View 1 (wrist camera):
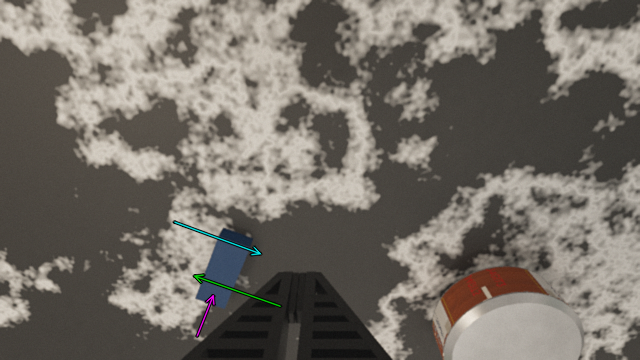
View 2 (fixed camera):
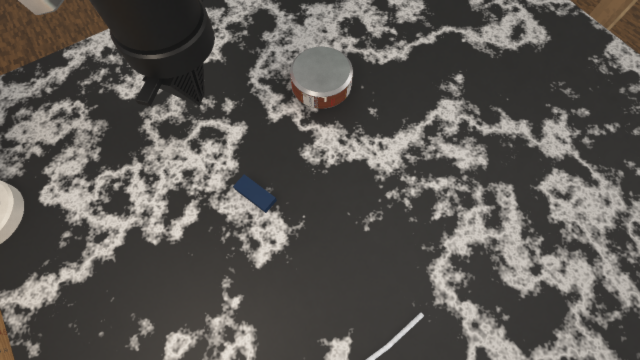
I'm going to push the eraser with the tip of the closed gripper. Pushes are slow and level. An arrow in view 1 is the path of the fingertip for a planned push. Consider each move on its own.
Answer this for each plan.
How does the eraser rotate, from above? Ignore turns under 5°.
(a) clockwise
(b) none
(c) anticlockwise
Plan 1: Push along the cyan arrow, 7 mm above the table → a
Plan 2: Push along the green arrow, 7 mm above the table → a
